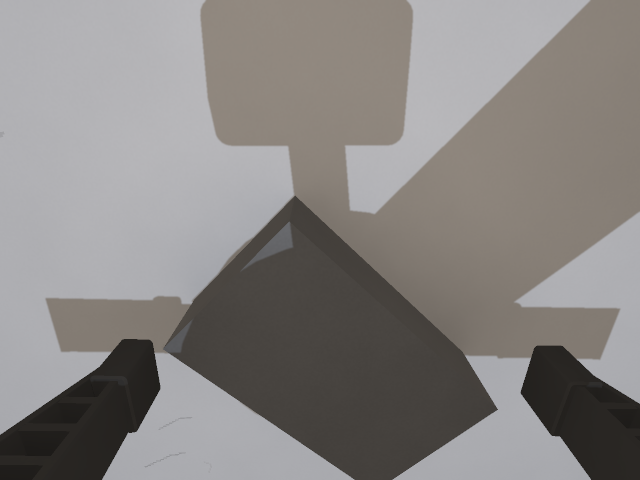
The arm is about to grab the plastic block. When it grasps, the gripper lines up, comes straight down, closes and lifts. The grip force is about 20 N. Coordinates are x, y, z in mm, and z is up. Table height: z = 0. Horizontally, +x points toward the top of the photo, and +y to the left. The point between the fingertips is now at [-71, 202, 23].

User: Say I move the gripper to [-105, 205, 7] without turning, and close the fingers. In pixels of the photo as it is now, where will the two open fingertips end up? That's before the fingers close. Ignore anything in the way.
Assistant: [184, 410] and [472, 413]

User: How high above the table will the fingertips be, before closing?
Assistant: 7 mm

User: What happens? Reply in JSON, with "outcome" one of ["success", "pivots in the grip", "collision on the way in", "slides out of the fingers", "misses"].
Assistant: {"outcome": "slides out of the fingers"}
